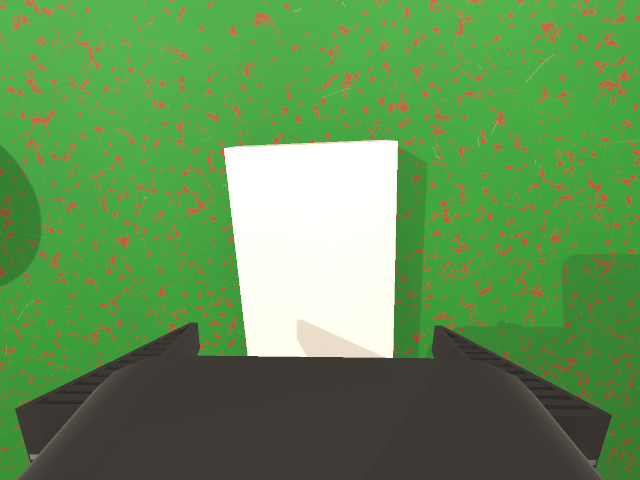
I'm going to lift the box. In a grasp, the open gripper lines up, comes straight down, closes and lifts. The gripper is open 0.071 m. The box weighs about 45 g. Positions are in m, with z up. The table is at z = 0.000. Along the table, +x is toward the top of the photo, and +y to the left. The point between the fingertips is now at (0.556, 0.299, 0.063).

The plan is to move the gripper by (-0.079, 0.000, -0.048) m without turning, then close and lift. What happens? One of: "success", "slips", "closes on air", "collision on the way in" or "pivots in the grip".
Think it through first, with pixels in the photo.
Open fingertips: (246, 422) and (389, 424)
Their height above the table: 0.016 m
Way in: clear.
Between the pads: nothing. They close 0.008 m to the side of it.
Answer: closes on air
